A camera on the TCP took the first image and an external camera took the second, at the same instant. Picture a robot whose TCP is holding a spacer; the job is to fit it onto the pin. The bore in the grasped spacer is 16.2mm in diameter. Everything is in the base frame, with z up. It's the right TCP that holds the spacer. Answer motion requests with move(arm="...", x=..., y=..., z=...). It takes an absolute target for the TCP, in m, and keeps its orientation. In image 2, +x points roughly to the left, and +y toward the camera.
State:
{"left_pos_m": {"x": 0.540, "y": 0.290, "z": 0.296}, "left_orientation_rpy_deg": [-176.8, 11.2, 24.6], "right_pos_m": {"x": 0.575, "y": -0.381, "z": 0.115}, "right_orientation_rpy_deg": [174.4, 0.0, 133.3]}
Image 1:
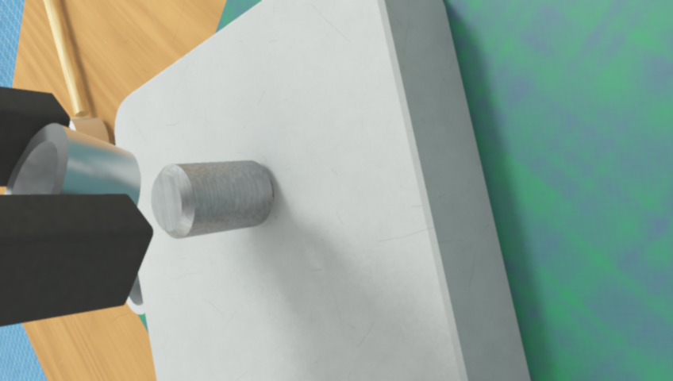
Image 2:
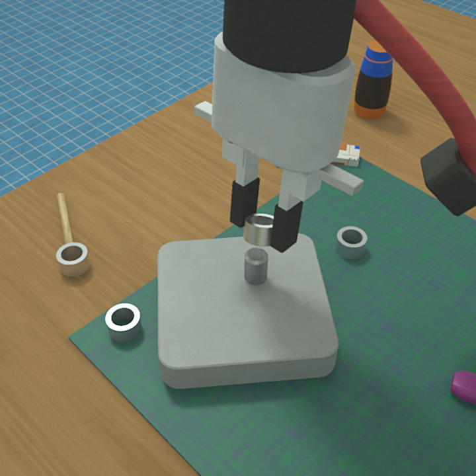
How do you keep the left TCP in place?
move(arm="left", x=0.540, y=0.290, z=0.296)
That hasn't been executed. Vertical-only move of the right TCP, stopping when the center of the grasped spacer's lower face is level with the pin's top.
move(arm="right", x=0.575, y=-0.381, z=0.101)
